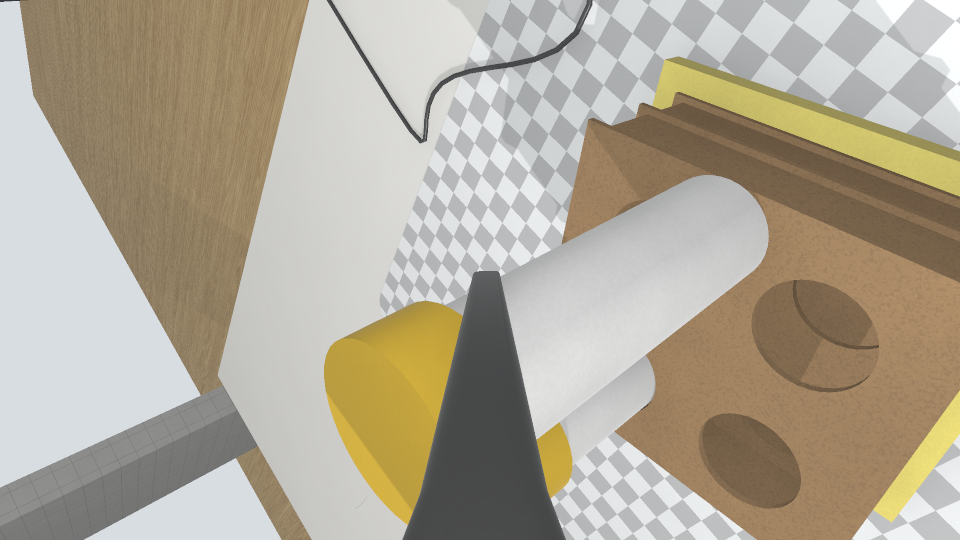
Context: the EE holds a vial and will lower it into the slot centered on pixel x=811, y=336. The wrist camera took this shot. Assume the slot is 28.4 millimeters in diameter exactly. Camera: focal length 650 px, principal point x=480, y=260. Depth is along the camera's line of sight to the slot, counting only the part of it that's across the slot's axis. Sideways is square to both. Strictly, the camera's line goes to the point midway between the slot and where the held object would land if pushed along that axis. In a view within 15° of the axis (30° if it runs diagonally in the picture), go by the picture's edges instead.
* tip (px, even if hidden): x=714, y=228
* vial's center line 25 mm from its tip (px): x=659, y=263
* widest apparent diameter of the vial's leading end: 101 px
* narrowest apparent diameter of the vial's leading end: 87 px
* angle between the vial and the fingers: 45.1°
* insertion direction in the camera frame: [0.71, -0.32, 0.62]
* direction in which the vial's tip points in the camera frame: [0.71, -0.34, 0.61]

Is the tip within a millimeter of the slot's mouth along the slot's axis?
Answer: yes
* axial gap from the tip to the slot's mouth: 0.5 mm
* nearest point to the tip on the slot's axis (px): x=810, y=337
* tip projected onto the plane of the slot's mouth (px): x=715, y=227

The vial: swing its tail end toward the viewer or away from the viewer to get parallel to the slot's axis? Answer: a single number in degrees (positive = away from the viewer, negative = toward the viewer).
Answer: -1.0

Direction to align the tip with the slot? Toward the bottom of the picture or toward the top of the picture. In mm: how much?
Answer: 33.4 mm down

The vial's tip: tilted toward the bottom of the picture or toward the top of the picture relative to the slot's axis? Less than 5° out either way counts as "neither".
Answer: neither
